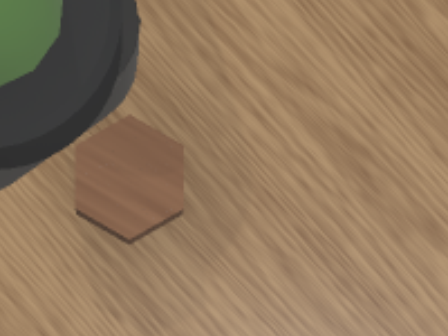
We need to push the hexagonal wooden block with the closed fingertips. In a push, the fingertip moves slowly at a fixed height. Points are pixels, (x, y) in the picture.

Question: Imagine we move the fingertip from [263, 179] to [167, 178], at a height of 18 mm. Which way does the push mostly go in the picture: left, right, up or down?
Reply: left

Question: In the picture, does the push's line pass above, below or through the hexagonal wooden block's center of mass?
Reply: Through it

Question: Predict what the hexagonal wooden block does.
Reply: It slides along with almost no turn.
